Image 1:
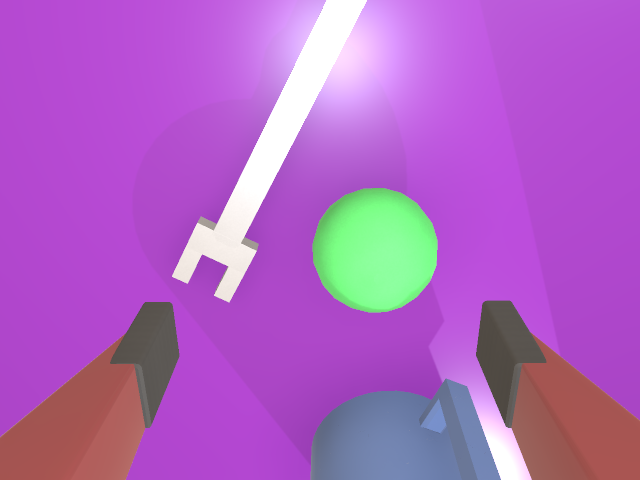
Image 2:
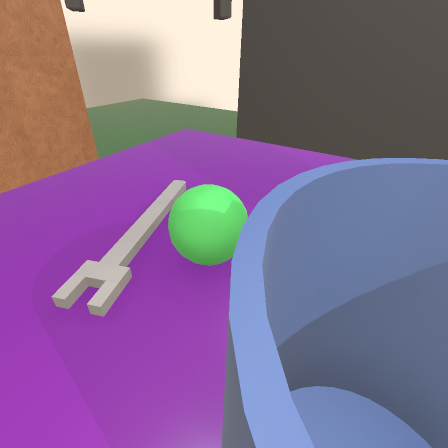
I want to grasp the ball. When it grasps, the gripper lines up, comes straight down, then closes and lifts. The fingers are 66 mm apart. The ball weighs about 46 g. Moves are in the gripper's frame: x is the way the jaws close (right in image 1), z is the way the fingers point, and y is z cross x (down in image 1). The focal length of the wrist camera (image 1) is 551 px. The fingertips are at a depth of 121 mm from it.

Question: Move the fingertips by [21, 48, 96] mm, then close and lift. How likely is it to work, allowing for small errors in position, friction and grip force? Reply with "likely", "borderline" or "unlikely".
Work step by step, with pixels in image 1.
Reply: Open fingertips: [298, 299] and [458, 298]
Their height above the table: 42 mm
Way in: clear.
The fingers overlap it by 9 mm from their tips.
They meet a corner or a slope.
That's too steep for friction to hold.
Answer: unlikely

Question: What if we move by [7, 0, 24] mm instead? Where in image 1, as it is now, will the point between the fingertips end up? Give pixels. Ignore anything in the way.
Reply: [354, 277]

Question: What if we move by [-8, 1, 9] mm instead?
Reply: [293, 311]

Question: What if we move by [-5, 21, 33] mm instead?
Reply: [308, 328]

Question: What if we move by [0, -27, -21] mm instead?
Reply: [326, 258]
